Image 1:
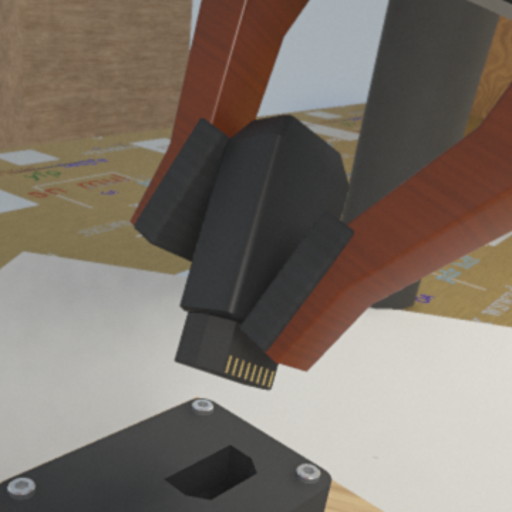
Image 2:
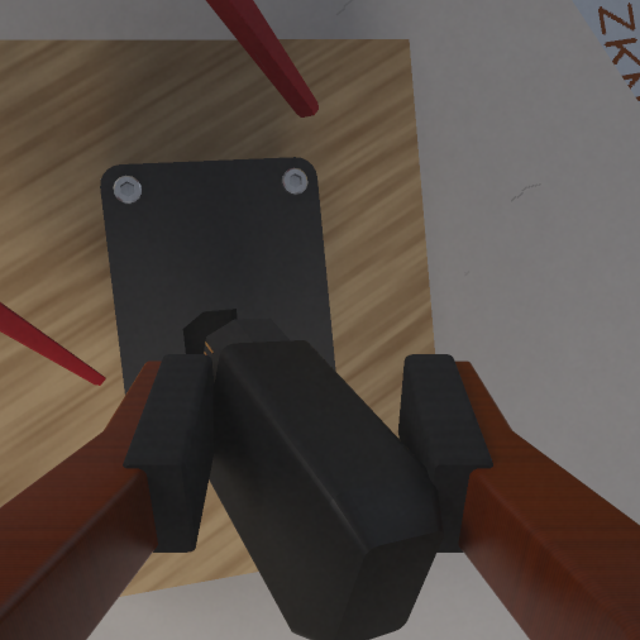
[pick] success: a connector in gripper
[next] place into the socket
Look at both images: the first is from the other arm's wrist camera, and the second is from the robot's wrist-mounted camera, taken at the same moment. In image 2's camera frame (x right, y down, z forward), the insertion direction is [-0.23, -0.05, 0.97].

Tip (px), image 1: (228,378)
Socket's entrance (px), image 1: (216,473)
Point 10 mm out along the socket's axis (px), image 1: (220,438)
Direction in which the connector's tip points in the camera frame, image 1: [-0.27, 0.96, 0.01]
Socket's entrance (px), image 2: (214,361)
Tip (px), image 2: (230,371)
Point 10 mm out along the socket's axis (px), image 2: (218,363)
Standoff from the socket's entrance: 25.1 mm
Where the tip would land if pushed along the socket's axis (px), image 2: (217,365)
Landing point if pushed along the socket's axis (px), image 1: (217,470)

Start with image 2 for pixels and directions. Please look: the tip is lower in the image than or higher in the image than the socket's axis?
Lower

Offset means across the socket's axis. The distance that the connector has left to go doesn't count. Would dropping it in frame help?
No

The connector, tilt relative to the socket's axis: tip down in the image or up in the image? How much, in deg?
Up, 28.7 deg

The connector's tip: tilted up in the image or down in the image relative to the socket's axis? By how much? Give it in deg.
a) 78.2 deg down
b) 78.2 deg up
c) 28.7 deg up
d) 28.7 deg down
c

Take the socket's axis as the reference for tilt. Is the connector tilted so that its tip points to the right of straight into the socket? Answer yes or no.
no

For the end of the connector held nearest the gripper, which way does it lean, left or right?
right

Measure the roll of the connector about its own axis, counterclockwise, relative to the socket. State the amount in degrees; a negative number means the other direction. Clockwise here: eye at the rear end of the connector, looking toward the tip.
-8.2

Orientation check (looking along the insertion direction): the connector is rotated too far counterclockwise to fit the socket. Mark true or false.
False
